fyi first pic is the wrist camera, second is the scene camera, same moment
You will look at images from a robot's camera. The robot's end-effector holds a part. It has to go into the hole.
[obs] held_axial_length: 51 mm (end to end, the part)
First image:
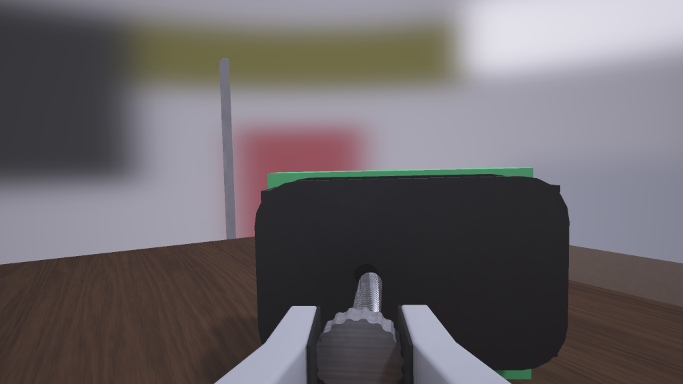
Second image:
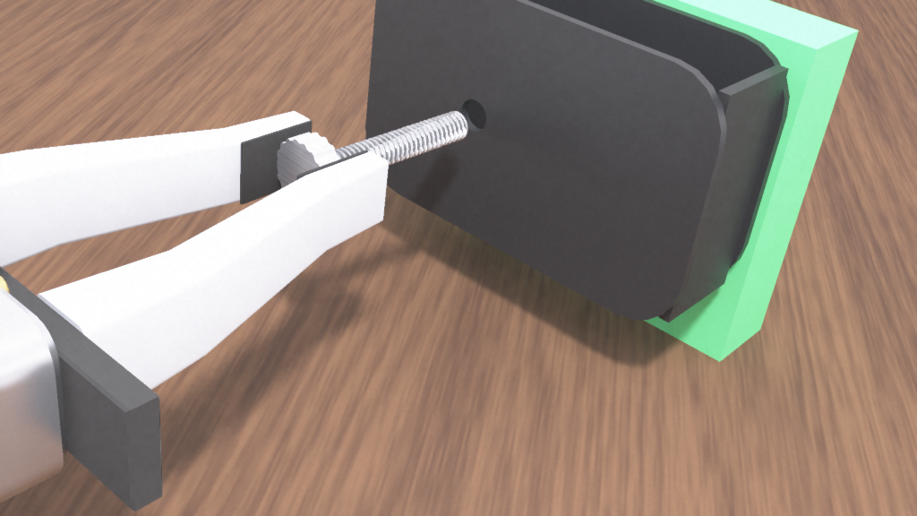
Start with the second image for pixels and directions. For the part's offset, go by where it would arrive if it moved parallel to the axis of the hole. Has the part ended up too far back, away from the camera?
No
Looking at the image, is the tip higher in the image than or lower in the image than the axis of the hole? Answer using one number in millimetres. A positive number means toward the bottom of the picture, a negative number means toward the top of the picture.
1.0
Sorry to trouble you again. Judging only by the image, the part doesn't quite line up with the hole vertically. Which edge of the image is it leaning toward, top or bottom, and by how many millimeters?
Bottom, 1.0 mm
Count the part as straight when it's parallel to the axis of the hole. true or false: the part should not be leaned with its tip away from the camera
false
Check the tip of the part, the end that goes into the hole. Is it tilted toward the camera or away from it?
Toward the camera
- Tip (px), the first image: (370, 283)
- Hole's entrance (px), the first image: (366, 276)
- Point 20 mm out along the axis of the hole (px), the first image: (368, 294)
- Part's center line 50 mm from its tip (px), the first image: (359, 359)
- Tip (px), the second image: (458, 125)
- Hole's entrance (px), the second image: (473, 115)
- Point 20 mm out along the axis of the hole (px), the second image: (422, 134)
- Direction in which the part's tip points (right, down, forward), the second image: [0.72, -0.32, 0.62]
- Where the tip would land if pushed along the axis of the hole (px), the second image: (476, 118)
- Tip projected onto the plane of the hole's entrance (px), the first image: (369, 277)
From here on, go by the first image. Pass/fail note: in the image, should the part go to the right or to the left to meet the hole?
To the left
